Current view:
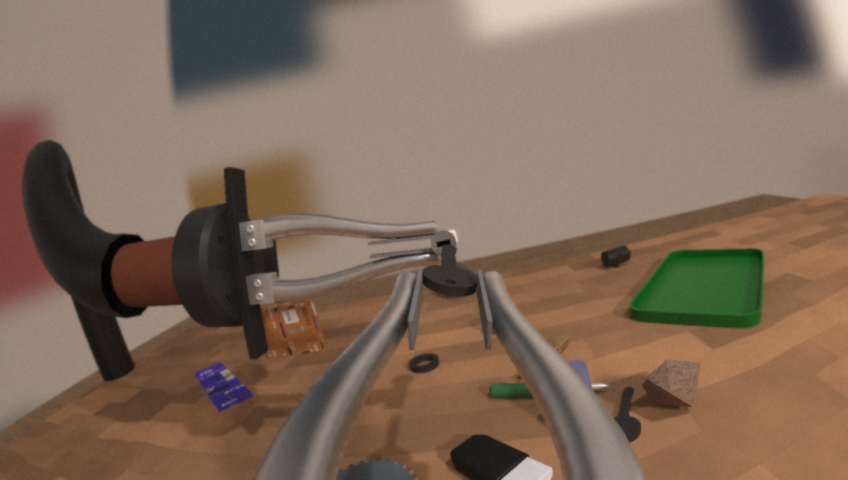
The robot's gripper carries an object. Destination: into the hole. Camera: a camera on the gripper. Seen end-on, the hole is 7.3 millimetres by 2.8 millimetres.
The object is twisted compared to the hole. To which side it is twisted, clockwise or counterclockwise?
Clockwise
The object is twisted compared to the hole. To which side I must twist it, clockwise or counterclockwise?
Counterclockwise
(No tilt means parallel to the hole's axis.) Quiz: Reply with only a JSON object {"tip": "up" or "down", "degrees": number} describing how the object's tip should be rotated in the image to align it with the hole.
{"tip": "down", "degrees": 12}
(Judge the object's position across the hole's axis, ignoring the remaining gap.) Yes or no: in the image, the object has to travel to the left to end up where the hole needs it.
Yes
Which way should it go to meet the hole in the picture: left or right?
Left
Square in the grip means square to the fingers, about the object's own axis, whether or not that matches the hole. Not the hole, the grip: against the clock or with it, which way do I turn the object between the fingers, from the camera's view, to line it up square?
against
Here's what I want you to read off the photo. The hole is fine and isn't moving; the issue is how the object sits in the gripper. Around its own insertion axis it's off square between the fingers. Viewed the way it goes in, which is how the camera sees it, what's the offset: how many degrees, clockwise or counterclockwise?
11 degrees clockwise
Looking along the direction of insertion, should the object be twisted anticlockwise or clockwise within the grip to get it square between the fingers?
anticlockwise
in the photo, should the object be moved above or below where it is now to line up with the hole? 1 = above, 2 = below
1
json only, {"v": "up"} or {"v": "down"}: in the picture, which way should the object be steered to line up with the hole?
{"v": "up"}
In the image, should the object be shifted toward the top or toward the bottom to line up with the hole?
Toward the top
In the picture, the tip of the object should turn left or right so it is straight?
right
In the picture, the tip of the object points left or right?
left
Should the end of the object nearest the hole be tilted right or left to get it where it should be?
right
